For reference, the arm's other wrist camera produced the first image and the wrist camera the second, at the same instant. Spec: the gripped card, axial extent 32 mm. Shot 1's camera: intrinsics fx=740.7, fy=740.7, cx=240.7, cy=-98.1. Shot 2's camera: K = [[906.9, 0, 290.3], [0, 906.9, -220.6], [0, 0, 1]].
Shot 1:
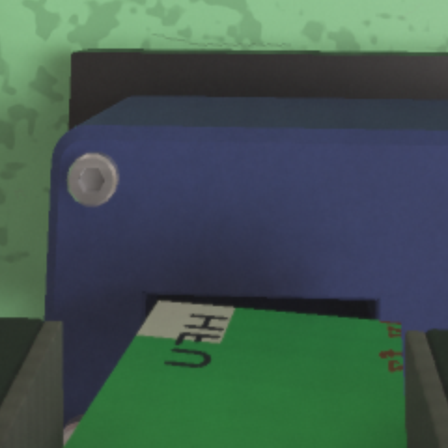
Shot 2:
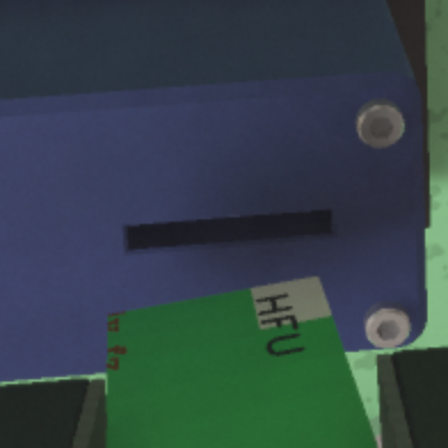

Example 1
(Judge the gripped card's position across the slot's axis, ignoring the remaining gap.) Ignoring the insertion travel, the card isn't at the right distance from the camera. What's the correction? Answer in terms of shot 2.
Bring it closer to the camera.
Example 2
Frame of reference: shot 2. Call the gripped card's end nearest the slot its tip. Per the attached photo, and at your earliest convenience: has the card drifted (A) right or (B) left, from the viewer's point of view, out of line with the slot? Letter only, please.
B
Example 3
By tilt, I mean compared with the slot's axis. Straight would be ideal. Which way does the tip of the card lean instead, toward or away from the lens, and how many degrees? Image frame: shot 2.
Away from the lens, 5°
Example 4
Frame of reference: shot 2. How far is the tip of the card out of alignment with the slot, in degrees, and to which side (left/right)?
8 degrees, left
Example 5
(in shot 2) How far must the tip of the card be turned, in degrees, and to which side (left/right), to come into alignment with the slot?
8 degrees, right
